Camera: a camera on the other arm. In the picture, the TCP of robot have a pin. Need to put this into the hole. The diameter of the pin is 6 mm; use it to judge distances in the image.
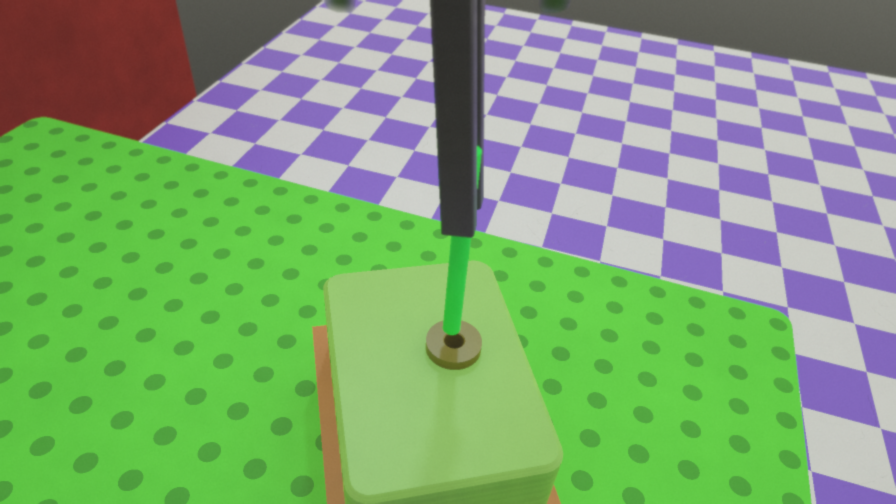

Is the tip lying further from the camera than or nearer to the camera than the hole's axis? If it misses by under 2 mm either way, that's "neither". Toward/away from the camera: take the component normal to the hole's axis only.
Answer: neither
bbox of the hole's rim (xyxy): [444, 332, 464, 347]
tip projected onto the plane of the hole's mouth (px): [450, 340]
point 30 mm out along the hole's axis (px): [461, 278]
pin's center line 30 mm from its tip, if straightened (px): [458, 263]
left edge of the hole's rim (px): [444, 338]
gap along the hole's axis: 6.6 mm
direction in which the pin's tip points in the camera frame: [-0.07, 0.74, 0.67]
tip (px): [451, 328]
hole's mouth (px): [454, 340]
